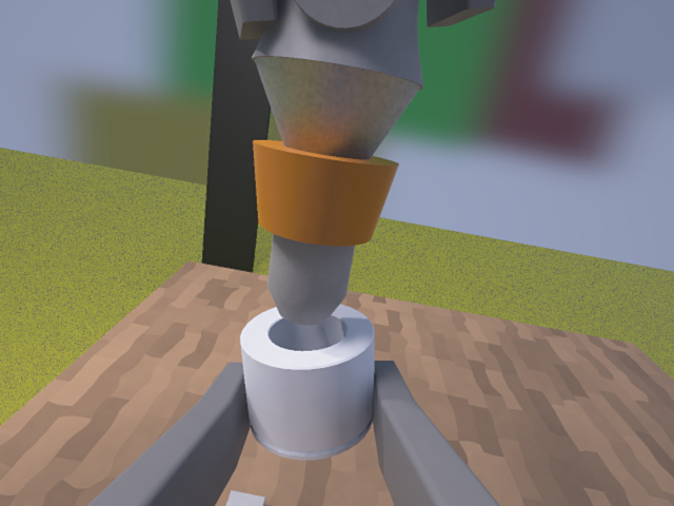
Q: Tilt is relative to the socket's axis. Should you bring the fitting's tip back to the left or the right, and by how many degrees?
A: The right, 10°

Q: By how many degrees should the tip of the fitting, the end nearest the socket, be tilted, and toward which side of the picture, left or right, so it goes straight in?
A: 10° to the right

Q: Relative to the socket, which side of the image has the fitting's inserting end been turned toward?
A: Left

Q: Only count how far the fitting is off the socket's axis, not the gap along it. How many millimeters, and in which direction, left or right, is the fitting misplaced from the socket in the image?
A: 0.8 mm, left

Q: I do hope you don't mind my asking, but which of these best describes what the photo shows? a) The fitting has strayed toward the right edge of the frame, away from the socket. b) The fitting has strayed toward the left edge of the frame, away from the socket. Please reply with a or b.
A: b

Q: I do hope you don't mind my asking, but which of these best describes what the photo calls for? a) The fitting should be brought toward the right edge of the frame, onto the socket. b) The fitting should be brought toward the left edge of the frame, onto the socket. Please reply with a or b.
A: a

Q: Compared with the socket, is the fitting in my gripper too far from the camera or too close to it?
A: It's too close to the camera.

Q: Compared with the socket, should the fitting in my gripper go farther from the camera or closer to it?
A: It should go farther from the camera.

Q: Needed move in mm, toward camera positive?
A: -1.9 mm
